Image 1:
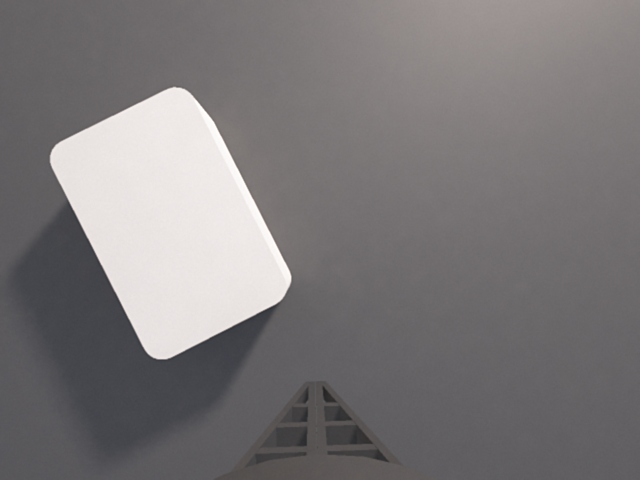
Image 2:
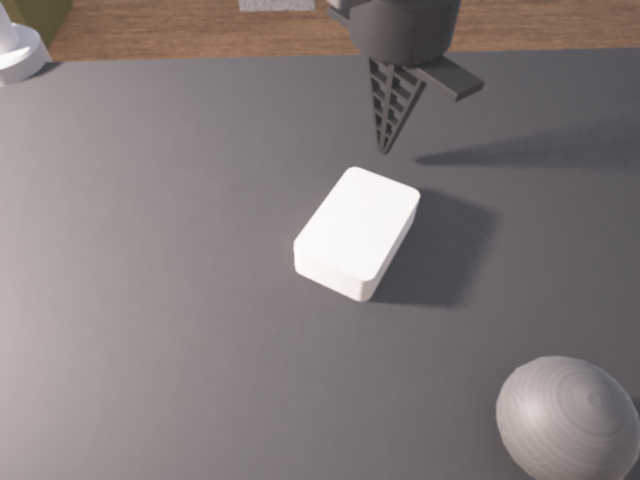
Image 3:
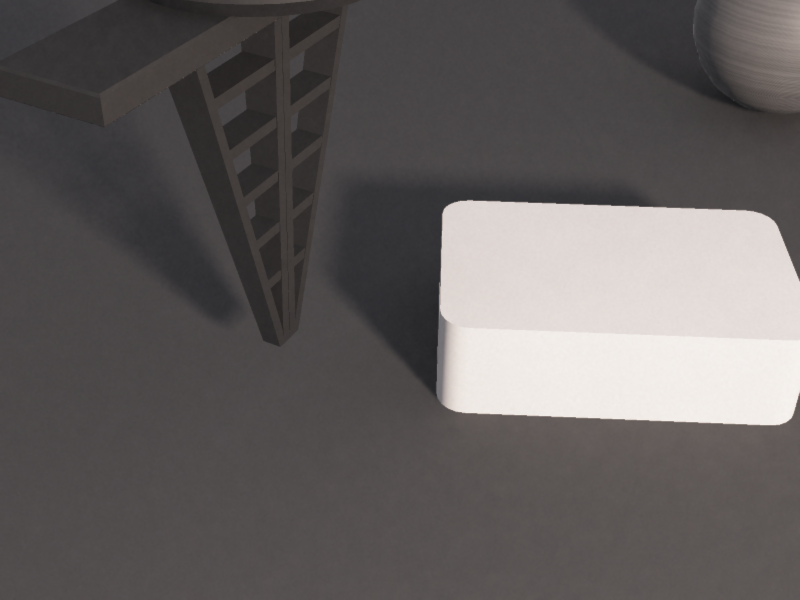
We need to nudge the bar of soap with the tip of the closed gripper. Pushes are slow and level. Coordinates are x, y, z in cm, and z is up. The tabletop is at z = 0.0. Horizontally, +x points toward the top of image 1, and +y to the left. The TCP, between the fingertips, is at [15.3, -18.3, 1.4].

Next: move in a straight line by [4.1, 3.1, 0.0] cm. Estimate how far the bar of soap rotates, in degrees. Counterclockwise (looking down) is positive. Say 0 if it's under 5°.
0

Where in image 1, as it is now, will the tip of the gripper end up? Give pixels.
[239, 286]

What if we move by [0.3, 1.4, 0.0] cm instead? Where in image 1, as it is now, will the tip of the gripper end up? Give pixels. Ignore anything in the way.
[281, 380]
